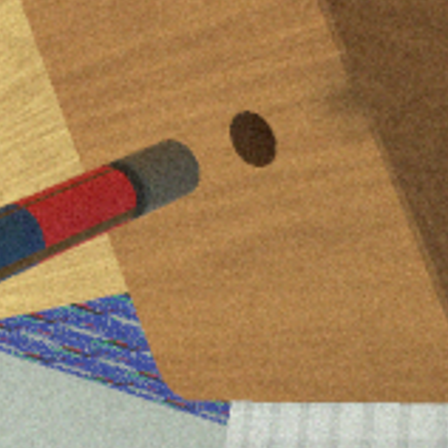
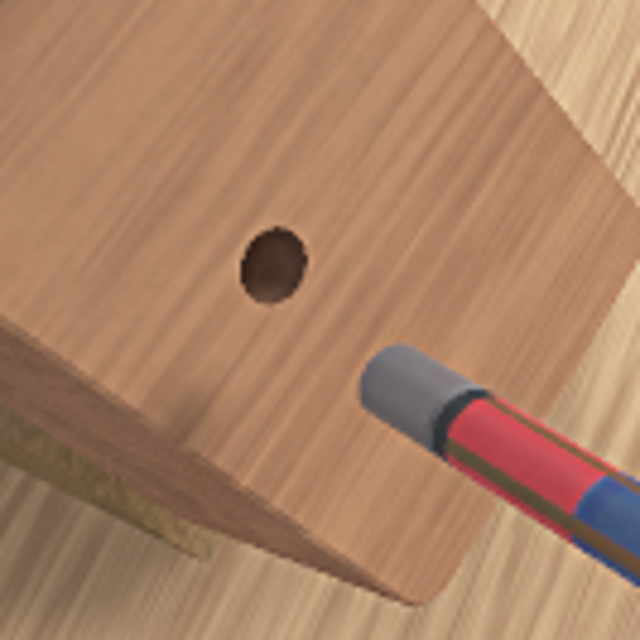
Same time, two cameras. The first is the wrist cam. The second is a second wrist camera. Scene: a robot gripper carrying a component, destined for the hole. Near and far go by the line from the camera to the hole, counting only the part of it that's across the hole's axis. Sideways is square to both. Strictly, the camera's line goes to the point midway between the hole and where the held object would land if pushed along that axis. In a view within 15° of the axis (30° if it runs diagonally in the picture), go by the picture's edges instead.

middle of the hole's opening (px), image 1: (252, 139)
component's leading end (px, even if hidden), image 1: (178, 166)
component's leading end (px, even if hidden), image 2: (386, 376)
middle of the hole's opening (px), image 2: (274, 266)
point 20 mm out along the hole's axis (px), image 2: (406, 300)
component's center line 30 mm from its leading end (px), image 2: (584, 499)
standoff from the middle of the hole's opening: 22.1 mm
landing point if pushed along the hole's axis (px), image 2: (240, 333)
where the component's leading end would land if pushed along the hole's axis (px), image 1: (289, 120)
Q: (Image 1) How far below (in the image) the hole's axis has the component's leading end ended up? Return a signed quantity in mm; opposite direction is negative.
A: -0.5
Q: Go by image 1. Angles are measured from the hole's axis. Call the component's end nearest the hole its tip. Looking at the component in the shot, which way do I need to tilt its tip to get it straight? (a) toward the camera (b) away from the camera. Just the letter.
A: a
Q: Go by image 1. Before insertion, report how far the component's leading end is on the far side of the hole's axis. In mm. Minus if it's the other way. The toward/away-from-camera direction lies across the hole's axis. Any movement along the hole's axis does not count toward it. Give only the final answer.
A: -7.9
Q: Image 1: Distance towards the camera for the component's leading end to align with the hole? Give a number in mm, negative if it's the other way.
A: -7.9
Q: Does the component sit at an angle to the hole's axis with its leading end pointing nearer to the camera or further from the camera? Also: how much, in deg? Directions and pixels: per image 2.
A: further, 3.4°
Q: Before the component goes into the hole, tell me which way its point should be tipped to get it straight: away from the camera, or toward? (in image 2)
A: Toward
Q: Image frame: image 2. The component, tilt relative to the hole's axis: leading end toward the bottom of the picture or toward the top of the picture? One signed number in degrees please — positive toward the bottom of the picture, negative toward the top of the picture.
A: -10.5
